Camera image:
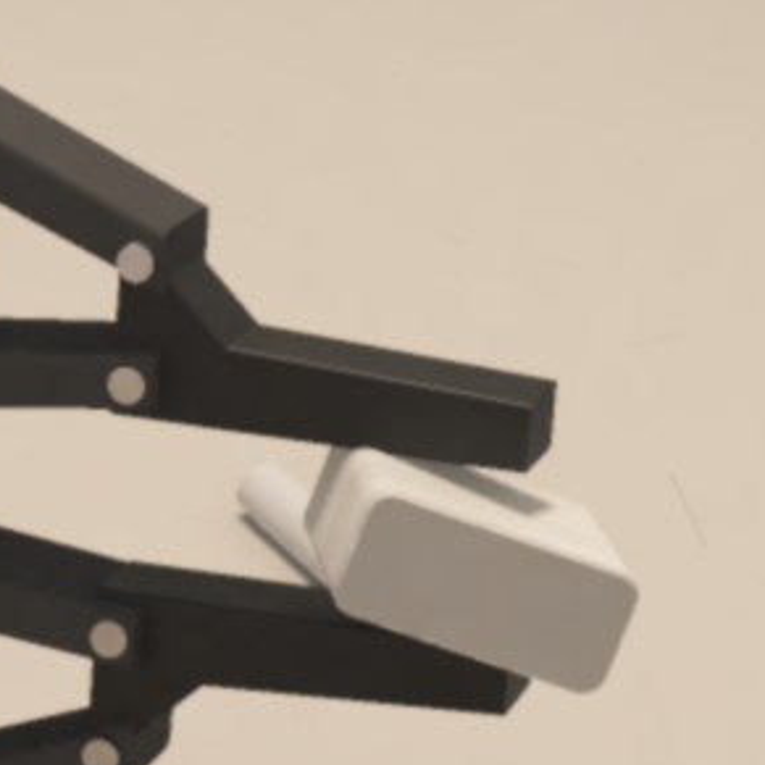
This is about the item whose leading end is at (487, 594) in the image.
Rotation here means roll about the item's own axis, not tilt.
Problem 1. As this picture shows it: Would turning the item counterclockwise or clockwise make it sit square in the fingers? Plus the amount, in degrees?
18° counterclockwise
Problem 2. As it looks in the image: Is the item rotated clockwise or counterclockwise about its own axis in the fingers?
clockwise
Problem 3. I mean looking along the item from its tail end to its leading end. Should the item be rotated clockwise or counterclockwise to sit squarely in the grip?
clockwise
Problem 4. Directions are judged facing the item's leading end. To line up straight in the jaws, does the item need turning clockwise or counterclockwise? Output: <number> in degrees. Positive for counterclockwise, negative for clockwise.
18
